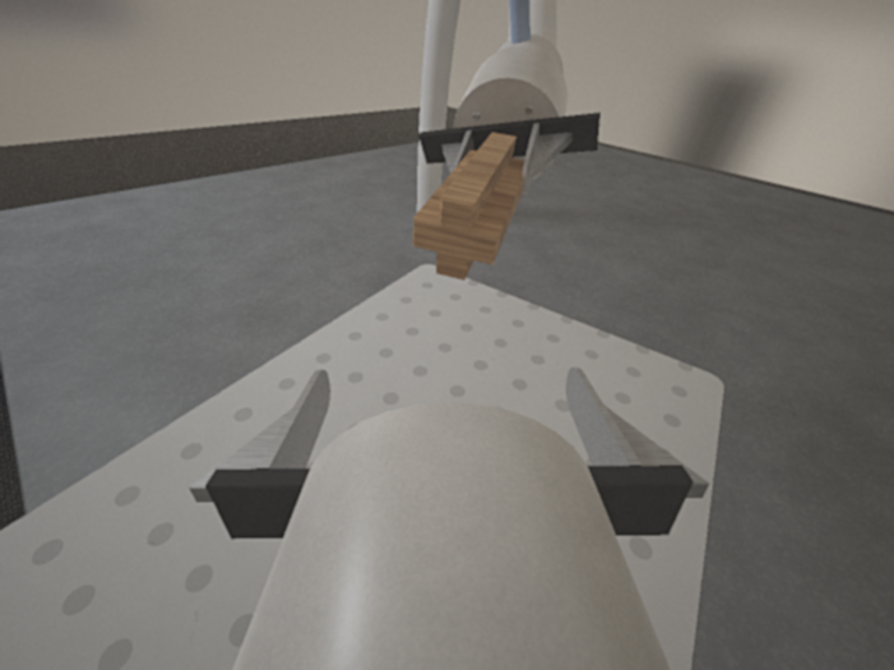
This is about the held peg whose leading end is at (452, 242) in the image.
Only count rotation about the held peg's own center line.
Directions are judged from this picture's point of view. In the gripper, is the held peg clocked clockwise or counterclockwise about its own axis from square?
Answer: Clockwise
